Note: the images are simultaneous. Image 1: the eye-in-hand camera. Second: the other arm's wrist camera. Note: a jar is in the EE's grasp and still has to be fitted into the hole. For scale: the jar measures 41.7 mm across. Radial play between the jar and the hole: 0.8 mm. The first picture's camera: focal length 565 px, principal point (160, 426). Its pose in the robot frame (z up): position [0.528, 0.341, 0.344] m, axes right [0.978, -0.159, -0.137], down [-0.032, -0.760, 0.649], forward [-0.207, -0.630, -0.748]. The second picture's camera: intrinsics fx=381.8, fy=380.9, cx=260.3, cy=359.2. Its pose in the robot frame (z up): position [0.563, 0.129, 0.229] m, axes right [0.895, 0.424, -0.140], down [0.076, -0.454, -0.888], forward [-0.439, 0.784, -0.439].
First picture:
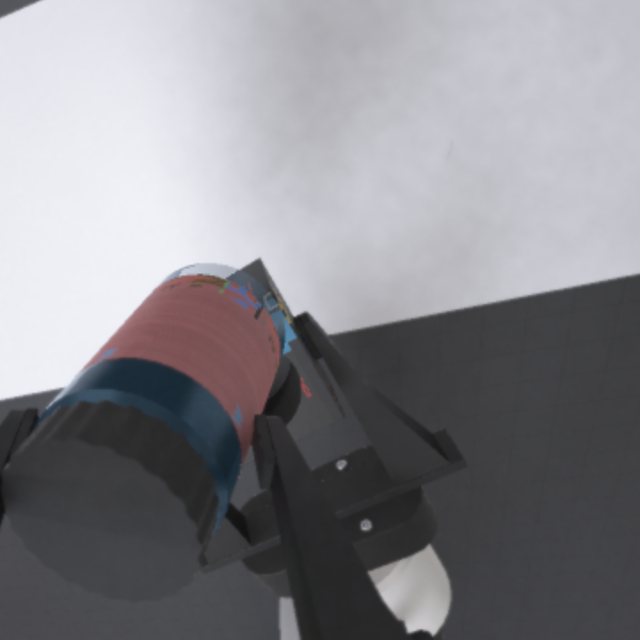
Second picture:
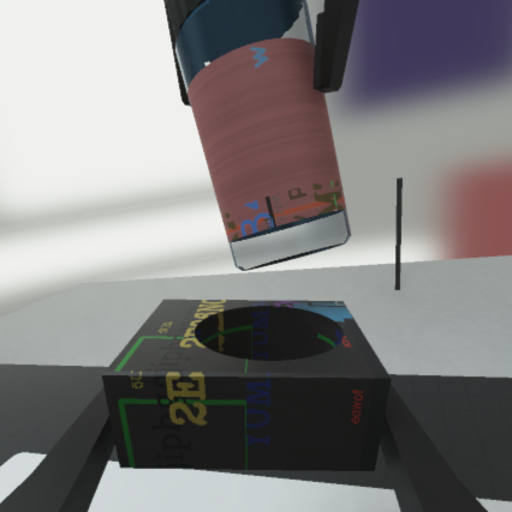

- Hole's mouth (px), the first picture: (238, 397)
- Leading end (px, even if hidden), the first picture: (214, 330)
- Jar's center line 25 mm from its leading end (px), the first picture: (189, 372)
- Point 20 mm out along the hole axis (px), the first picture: (244, 431)
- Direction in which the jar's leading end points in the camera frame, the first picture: [0.33, -0.56, 0.76]
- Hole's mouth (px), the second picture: (268, 328)
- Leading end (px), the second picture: (293, 257)
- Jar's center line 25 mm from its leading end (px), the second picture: (276, 183)
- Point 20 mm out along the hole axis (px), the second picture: (270, 259)
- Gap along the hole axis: 14.5 mm
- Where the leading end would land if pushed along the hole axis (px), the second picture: (291, 296)
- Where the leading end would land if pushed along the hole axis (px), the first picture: (211, 310)
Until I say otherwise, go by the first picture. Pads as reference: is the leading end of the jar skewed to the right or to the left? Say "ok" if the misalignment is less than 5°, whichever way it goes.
Right
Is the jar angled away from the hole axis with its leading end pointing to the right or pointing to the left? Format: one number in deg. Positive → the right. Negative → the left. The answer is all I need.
+18
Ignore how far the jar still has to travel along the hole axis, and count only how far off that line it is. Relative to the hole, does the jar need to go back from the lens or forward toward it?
Back from the lens, 33.8 mm.
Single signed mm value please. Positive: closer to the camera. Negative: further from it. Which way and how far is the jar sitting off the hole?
33.8
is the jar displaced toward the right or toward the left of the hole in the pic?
toward the left
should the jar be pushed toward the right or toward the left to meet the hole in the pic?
toward the right
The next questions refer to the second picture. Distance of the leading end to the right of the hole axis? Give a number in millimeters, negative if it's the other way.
+7.1
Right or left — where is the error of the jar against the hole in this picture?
Right
